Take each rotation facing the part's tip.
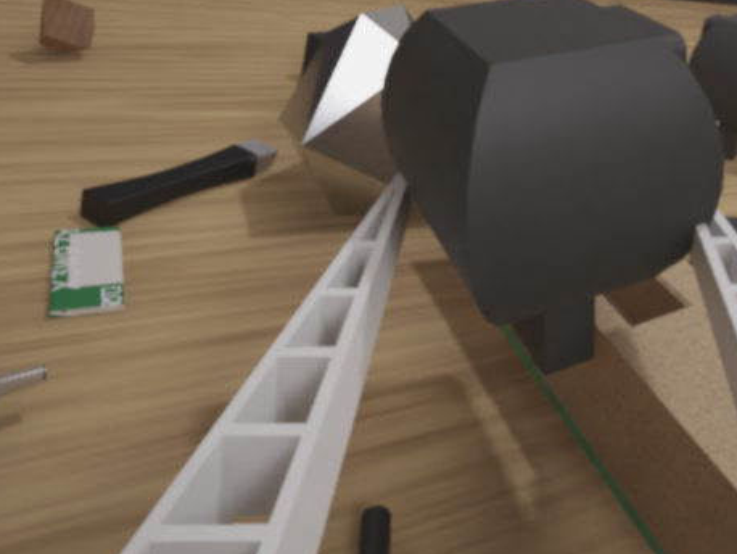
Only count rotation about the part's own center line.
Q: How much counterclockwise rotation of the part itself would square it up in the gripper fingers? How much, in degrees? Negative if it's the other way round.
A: 25
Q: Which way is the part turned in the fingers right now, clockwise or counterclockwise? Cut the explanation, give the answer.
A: clockwise
